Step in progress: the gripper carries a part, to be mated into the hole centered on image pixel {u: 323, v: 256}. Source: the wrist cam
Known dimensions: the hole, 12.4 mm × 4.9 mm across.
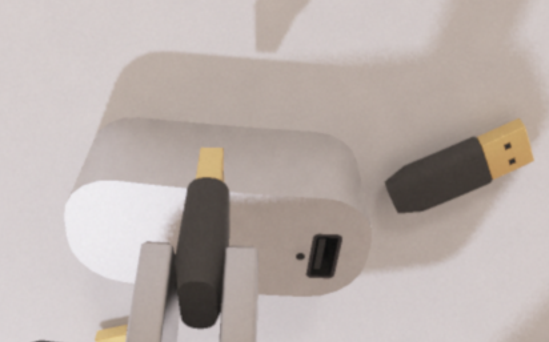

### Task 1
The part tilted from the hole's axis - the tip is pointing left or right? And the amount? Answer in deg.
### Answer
left, 1°
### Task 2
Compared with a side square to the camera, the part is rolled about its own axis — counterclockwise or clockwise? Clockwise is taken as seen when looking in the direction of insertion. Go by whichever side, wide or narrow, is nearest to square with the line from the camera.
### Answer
counterclockwise
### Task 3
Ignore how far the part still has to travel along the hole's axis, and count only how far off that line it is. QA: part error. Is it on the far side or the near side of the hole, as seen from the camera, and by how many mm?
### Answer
Near side, 25 mm
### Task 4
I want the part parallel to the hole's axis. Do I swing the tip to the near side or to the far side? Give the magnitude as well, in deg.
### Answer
near side, 5°
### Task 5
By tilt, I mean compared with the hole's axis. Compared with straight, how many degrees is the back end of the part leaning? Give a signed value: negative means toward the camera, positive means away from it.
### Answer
-5°
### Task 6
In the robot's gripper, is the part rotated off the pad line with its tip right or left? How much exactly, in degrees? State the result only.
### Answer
left, 2°
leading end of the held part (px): (212, 173)
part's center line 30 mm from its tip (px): (201, 273)
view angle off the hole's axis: 45°
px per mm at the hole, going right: 4.5
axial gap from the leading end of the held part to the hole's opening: 2 mm
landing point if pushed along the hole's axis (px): (213, 168)
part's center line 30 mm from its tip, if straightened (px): (198, 285)
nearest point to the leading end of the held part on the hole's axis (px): (324, 261)
